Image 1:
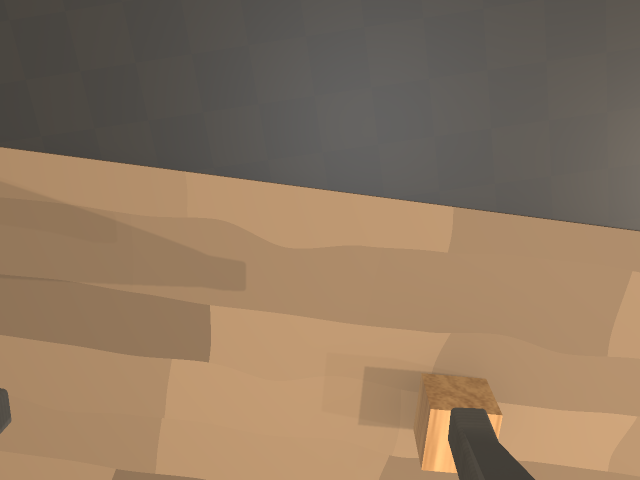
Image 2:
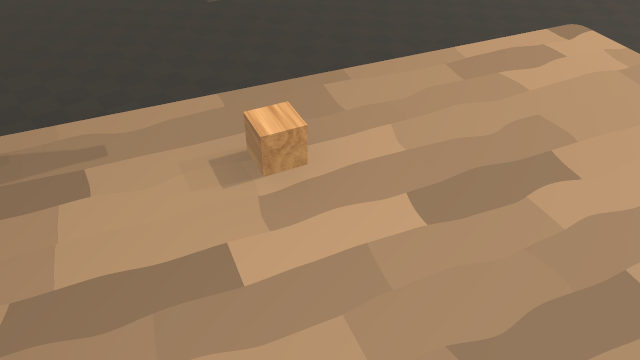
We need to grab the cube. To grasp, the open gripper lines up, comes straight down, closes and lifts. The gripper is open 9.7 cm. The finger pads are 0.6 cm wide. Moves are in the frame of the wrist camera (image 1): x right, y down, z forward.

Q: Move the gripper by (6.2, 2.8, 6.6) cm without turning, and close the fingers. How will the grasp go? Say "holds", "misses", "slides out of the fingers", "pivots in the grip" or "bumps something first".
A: holds
